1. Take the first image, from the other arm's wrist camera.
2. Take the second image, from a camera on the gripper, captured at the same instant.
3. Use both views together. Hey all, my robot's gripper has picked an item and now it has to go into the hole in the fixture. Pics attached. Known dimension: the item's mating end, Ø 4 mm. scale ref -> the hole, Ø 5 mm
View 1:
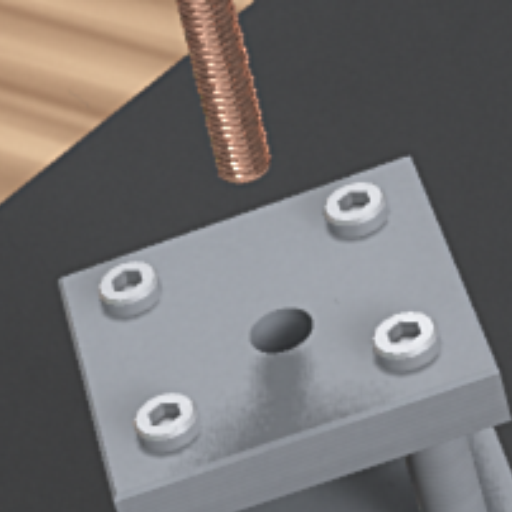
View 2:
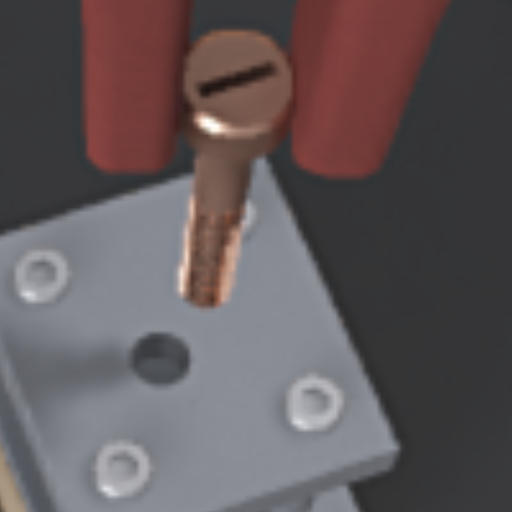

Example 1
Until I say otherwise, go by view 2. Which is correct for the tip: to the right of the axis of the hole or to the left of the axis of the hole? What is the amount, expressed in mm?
2.8 mm right
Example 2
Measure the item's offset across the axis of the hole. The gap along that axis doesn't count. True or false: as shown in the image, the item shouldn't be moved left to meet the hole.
False
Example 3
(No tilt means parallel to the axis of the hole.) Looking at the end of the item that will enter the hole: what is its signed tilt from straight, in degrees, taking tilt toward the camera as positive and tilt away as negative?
-3.2°
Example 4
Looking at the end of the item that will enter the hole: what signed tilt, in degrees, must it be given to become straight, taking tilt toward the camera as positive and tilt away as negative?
3.2°
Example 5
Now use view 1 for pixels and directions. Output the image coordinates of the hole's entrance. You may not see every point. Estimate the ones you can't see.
[281, 330]
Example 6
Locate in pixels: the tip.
[244, 166]
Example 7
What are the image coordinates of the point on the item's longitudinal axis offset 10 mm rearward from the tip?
[218, 58]
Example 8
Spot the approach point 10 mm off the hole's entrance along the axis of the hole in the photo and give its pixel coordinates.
[250, 231]
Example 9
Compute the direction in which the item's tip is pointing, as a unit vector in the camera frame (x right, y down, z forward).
[0.29, 0.63, 0.72]
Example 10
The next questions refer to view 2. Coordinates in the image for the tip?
[205, 286]
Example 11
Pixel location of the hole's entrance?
[160, 359]
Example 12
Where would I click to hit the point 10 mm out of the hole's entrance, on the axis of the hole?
[166, 306]
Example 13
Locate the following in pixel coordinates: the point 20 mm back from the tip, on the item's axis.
[223, 171]
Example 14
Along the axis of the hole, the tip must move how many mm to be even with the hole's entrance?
13.9 mm
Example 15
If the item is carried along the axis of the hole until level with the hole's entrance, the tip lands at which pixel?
[194, 360]
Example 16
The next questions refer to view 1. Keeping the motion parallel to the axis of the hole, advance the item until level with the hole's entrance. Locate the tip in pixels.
[287, 305]
